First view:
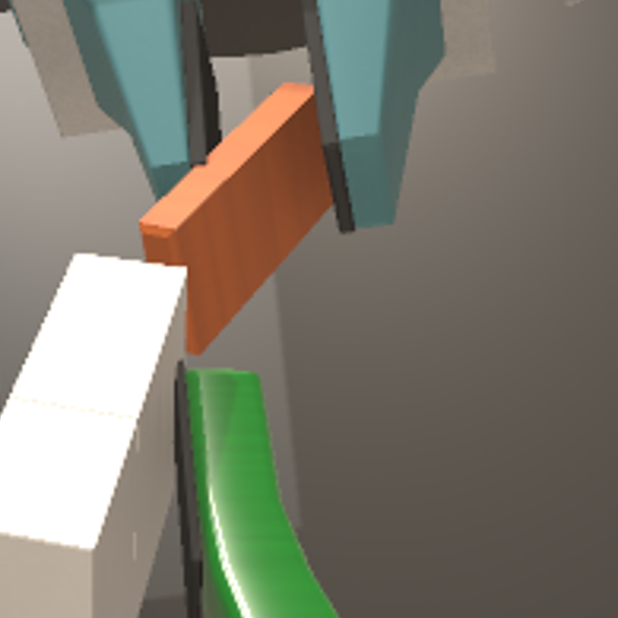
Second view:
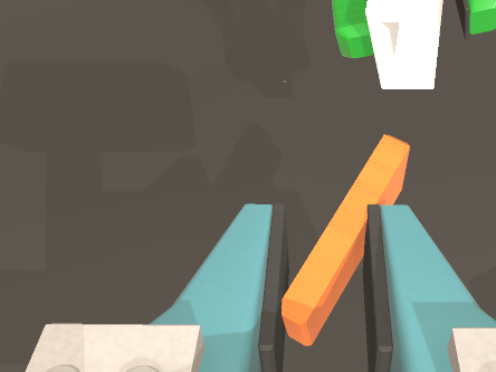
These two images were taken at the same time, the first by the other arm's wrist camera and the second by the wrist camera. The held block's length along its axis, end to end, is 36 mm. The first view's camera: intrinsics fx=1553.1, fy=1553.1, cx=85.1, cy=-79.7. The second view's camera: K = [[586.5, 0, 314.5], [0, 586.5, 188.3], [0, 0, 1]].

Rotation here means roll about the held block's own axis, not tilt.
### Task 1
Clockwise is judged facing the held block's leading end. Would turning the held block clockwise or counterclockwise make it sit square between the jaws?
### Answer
Counterclockwise

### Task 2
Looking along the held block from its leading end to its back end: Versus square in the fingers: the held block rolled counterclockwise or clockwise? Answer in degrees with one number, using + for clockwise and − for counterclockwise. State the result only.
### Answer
2.1
